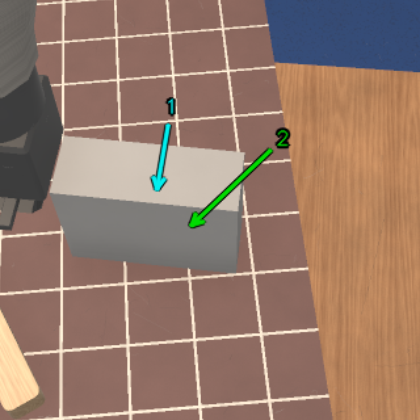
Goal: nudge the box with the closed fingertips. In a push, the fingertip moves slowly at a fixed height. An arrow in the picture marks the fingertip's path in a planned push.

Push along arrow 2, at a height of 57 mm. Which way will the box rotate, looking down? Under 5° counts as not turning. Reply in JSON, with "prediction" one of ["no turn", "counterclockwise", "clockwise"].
{"prediction": "clockwise"}
